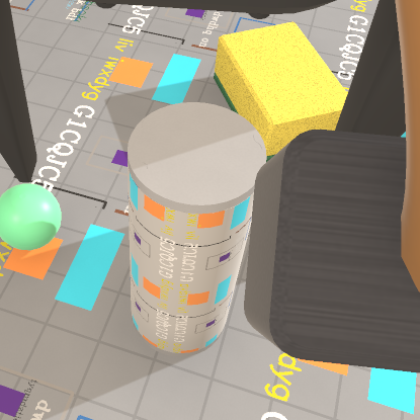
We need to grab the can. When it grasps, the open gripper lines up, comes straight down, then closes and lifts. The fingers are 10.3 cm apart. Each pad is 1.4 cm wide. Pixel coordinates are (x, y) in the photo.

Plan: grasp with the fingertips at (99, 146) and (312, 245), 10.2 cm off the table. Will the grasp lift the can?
Yes
